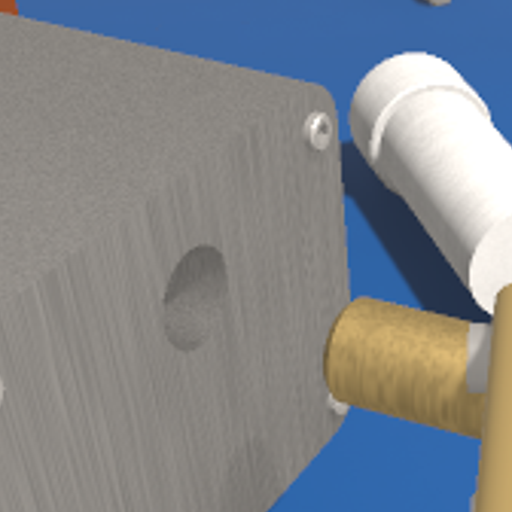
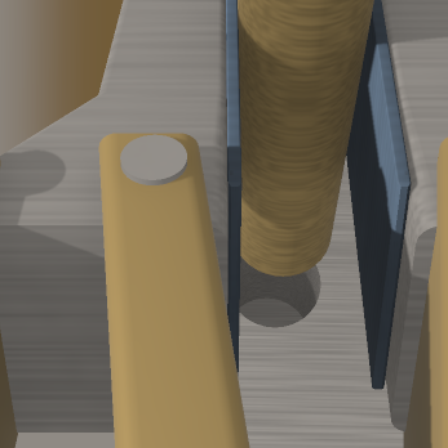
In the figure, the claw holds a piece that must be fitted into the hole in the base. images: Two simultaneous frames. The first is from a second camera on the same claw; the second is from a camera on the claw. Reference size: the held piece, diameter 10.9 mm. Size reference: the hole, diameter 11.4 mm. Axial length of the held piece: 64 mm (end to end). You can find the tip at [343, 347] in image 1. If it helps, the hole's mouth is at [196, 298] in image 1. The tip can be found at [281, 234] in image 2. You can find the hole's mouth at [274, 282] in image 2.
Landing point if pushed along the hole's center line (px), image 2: [274, 290]

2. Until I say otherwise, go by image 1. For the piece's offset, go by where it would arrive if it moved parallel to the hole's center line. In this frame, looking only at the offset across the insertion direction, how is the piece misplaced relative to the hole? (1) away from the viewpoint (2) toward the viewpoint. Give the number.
2

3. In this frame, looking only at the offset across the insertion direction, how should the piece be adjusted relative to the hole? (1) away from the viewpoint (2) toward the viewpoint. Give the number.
1
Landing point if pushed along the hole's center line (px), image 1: [190, 303]
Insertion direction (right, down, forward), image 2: [0.00, 0.47, 0.88]
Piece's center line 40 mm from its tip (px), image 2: [301, 36]
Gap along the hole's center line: 18.0 mm
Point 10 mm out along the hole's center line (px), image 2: [277, 252]
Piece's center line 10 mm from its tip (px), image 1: [435, 370]

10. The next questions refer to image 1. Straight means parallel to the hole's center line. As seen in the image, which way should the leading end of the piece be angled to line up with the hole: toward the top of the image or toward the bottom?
top

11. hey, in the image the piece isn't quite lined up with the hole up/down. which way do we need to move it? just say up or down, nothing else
up

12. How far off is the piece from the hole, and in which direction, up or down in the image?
0.7 mm down
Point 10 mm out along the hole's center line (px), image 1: [280, 322]
